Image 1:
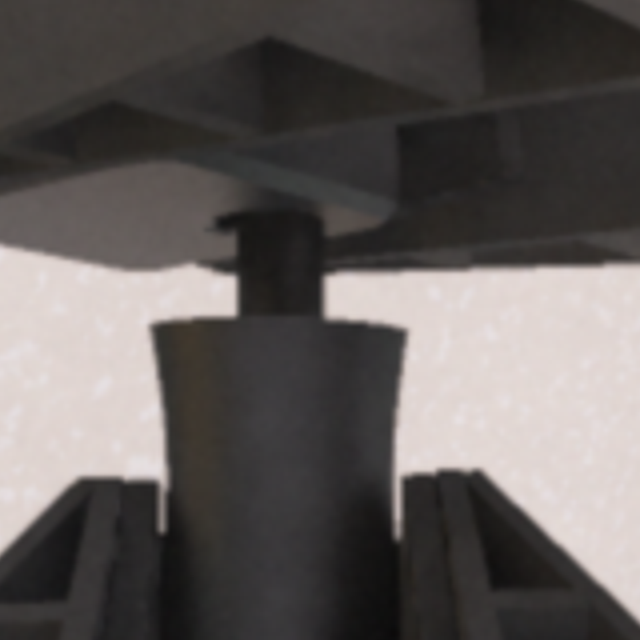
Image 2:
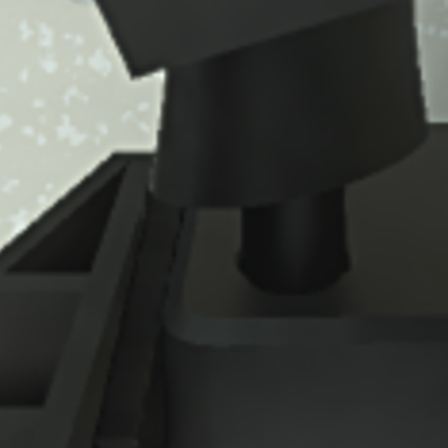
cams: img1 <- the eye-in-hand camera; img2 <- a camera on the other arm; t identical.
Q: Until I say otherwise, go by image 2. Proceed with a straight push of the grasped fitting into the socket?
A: Not yet. Turn the grasped fitting 34 degrees clockwise, as seen from its tail end. Shift the grasped fitting 2 mm away from the viewer. Then push it straight in.
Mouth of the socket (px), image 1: (262, 222)
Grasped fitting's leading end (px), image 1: (280, 220)
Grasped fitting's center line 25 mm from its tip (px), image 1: (282, 606)
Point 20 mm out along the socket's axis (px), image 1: (262, 525)
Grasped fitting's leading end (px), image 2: (294, 269)
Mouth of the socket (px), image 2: (295, 256)
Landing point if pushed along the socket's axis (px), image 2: (294, 271)
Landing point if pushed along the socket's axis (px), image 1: (280, 218)
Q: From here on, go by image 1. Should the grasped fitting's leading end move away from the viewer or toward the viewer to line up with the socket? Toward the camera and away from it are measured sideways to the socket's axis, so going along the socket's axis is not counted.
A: Away
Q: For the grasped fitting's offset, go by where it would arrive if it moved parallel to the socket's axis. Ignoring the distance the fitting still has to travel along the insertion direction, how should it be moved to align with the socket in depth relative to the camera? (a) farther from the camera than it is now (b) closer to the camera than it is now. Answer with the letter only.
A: a
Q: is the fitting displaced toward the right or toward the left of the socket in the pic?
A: toward the right
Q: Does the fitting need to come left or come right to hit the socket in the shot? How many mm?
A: Left, 1 mm
